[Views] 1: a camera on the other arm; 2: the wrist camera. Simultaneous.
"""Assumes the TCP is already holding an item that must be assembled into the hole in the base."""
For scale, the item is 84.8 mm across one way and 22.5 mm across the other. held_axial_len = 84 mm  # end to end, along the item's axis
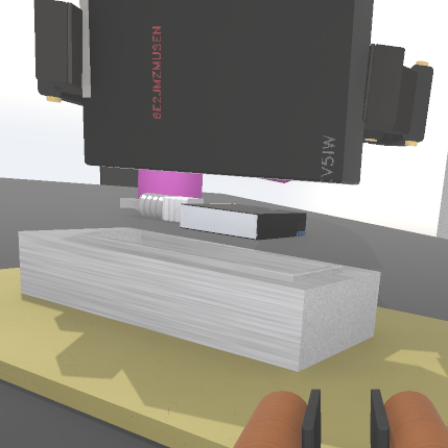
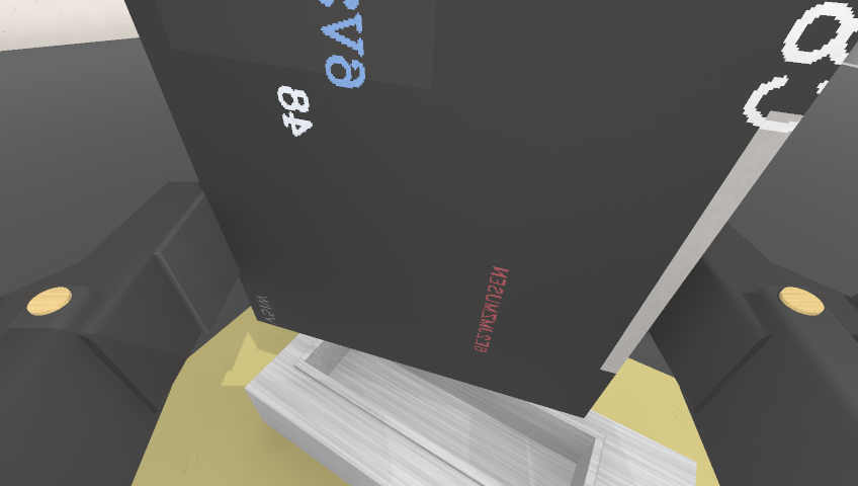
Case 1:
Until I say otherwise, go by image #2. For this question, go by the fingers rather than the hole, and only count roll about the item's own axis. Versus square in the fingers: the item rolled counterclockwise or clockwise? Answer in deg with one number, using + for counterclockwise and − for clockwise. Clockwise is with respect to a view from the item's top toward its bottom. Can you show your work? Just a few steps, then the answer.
Across its bottom, its midline runs from (282, 292) to (581, 376)
Square in the fingers, that would run from (262, 327) to (574, 334)
So it's rolled about 17° clockwise
Answer: -17
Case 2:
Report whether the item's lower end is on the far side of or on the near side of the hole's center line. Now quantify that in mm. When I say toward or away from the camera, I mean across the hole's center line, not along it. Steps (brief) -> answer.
Image #2: bottom at (420, 330), hole at (439, 397)
Image #1: bottom at (223, 175), hole at (204, 248)
Let g be the gap along the axis, d the offset away from image #2's camera, and s the offset to the right in image #2
s ≈ -6.4 mm
In image #2 it looks 15.9 mm out along the axis: 0.46 g + 0.89 d + 0.05 s = 15.9
In image #1 it looks 23.8 mm out along the axis: 0.99 g - 0.14 d + 0.03 s = 23.8
Solving: g = 25.0 mm, d = 5.3 mm
Answer: far side, 5.3 mm
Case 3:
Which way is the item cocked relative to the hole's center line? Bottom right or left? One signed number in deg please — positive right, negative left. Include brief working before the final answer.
Bottom at (420, 330)
50 mm back along its center line: (429, 168)
If it were straight, that would be at (422, 166)
The difference has a component of 6.5 px right
At about 5.46 px/mm, that's 6.5 / 5.46 = 1.2 mm
Its top leans asin(1.2 / 50) = 1° that way, so its bottom points left
Answer: -1
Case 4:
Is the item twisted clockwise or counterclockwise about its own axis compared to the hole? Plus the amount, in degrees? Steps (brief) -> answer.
Across its bottom, its midline runs from (282, 292) to (581, 376)
Matched to the hole, that would run from (303, 269) to (576, 412)
So it's rolled about 14° counterclockwise
Answer: counterclockwise, 14°
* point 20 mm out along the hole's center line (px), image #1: (206, 188)
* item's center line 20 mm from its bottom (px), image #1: (224, 109)
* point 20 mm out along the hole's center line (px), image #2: (442, 360)
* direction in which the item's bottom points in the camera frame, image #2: [-0.04, 0.74, 0.67]
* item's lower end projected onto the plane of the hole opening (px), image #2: (419, 379)
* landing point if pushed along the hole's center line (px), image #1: (219, 252)
